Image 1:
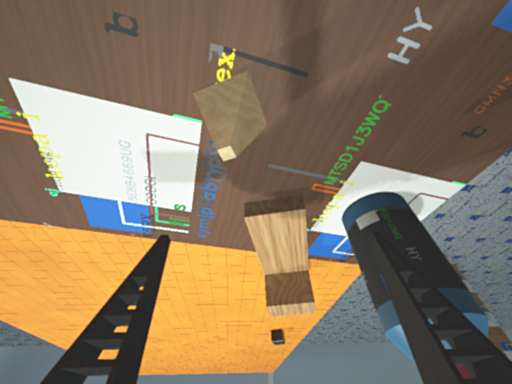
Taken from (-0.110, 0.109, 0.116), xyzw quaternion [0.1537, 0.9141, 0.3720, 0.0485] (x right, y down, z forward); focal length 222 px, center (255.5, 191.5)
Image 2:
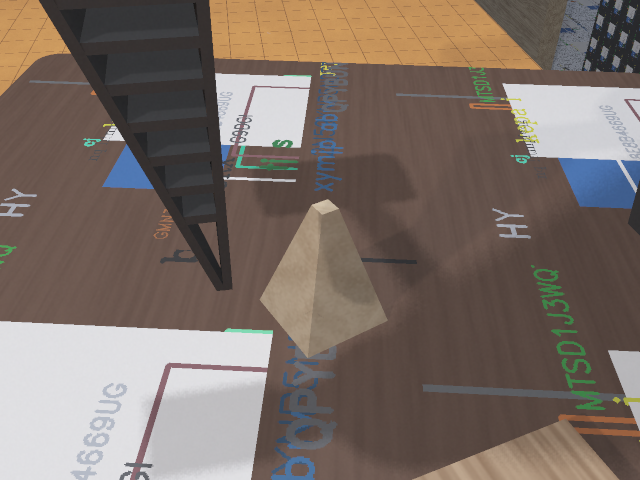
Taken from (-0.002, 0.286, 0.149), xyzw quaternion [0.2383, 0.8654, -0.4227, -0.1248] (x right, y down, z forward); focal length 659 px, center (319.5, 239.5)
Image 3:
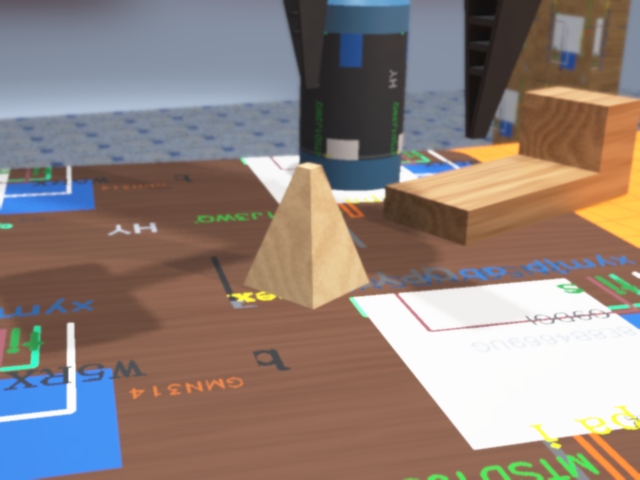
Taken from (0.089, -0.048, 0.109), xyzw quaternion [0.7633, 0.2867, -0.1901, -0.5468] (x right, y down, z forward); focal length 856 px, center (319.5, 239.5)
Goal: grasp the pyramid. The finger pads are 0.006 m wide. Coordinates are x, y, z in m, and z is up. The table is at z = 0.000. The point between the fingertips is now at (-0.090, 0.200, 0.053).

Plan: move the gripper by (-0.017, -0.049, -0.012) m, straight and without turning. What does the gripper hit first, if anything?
Nothing

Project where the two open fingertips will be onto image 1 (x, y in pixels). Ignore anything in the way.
(141, 127) and (407, 127)

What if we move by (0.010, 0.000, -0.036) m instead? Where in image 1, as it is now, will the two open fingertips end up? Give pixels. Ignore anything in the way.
(170, 191) and (329, 189)

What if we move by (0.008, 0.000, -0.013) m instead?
(162, 220) and (344, 217)

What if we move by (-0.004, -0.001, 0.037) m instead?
(150, 318) and (418, 312)

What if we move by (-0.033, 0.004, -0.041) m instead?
(239, 172) and (399, 171)
